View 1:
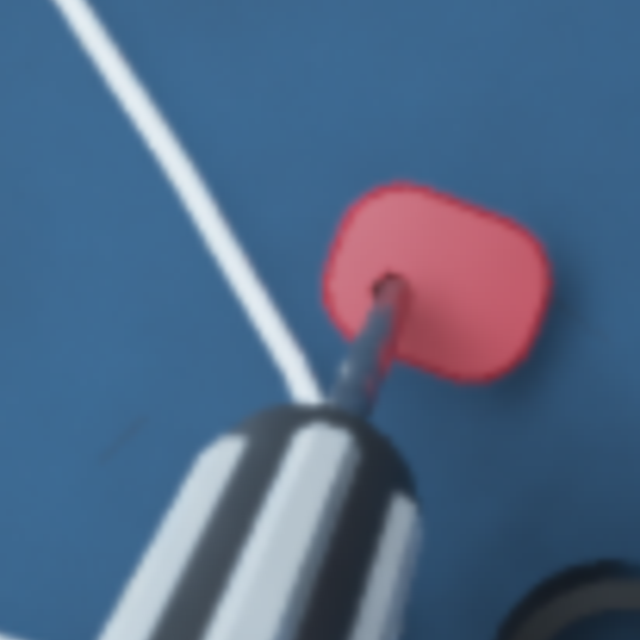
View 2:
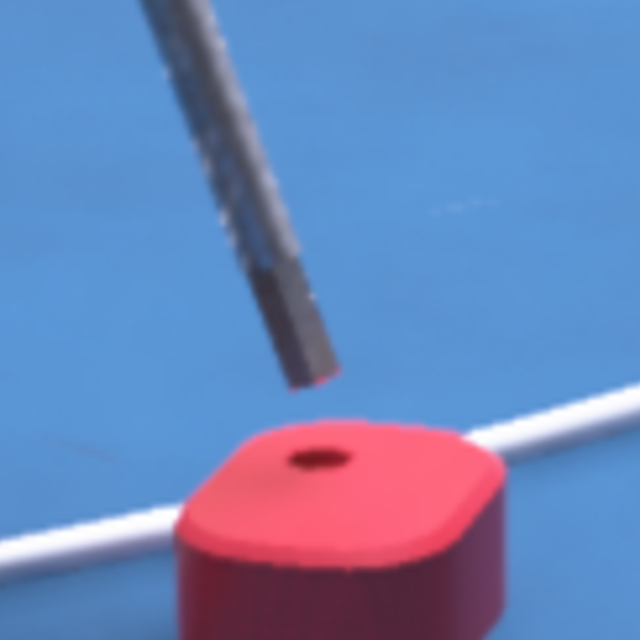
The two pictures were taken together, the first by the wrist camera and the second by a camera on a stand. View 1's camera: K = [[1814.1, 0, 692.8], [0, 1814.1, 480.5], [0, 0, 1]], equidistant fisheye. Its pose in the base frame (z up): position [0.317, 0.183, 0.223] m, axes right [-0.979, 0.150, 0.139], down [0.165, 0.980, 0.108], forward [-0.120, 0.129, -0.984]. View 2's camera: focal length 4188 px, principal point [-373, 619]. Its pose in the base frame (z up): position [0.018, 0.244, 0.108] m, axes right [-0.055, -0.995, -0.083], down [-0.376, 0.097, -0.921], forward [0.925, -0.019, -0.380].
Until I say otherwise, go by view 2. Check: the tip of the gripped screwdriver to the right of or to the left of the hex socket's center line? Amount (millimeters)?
Left, 0.2 mm
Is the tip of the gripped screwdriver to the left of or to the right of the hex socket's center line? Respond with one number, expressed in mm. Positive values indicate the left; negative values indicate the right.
0.2
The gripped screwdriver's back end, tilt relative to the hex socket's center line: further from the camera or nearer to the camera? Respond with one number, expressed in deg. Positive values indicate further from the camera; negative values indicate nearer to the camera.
6
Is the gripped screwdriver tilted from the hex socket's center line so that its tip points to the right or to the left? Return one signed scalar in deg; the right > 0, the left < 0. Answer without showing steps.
19
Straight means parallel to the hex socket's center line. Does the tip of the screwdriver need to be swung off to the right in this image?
No.
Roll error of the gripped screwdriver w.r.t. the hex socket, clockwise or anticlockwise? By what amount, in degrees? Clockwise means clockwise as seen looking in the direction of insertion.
Can't tell exactly from this view: probably between 10° clockwise and 28° anticlockwise. I'd look again from closer, or from another side.
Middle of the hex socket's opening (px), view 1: [391, 294]
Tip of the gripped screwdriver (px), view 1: [395, 296]
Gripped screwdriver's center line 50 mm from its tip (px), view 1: [328, 459]
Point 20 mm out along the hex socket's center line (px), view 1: [387, 294]
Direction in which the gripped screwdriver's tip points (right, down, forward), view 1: [-0.02, -0.41, 0.91]
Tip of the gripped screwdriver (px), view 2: [315, 379]
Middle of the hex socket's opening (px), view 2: [319, 457]
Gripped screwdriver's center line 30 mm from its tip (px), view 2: [180, 19]
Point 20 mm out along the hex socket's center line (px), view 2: [314, 213]
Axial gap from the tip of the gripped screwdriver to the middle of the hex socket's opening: 6.8 mm
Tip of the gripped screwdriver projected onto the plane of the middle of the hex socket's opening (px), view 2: [316, 460]
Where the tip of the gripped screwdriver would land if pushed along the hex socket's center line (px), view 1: [396, 295]
